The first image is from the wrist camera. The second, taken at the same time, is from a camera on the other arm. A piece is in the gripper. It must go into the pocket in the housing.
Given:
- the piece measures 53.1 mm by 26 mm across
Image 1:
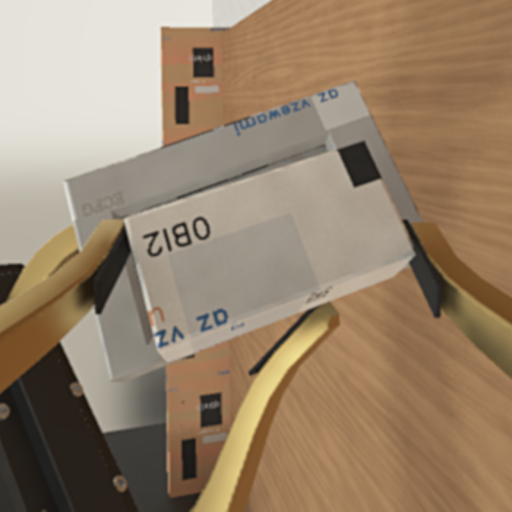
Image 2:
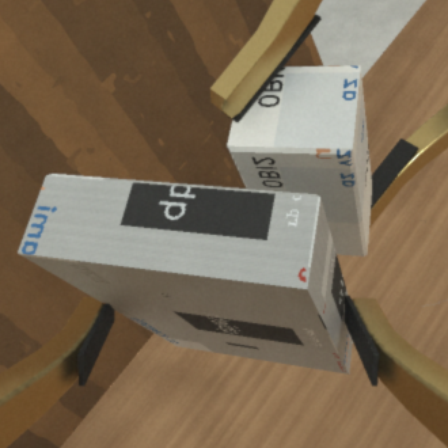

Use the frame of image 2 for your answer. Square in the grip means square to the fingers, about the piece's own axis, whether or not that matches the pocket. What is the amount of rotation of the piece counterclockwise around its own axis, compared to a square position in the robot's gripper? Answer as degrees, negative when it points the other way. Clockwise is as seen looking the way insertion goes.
21
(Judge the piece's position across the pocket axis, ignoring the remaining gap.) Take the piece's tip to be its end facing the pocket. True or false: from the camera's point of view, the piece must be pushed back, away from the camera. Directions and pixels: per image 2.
True
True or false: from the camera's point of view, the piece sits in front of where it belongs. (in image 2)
True
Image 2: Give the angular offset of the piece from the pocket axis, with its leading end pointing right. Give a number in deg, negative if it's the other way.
1
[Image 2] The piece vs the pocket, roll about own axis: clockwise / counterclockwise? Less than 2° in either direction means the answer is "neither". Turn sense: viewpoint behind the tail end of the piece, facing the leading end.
neither
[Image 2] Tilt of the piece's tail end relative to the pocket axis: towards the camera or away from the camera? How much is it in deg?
Away, 4°
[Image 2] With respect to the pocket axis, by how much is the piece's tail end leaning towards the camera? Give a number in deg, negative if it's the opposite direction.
-4
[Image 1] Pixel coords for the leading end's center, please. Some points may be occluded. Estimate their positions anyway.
(264, 261)
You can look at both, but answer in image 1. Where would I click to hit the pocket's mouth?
(245, 231)
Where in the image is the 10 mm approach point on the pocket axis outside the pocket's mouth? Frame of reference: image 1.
(243, 222)
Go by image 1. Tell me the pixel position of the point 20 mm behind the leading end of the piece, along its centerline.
(270, 238)
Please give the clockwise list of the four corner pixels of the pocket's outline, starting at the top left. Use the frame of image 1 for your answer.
(120, 215), (325, 141), (373, 248), (152, 335)
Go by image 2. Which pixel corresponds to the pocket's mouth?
(249, 259)
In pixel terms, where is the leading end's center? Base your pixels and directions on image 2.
(305, 210)
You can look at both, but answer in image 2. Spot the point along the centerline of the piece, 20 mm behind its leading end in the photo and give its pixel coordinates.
(315, 141)
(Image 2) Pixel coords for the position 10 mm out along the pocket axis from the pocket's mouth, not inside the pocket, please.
(257, 219)
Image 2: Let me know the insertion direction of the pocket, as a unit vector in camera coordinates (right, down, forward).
[-0.18, 0.89, -0.43]
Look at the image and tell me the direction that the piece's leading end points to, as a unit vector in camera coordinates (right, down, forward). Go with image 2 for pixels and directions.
[-0.17, 0.85, -0.49]
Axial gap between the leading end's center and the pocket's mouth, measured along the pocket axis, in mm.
13.8 mm
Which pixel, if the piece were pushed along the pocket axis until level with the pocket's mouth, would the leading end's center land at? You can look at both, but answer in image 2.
(297, 266)
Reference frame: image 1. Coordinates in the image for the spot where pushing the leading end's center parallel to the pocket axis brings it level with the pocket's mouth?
(264, 271)
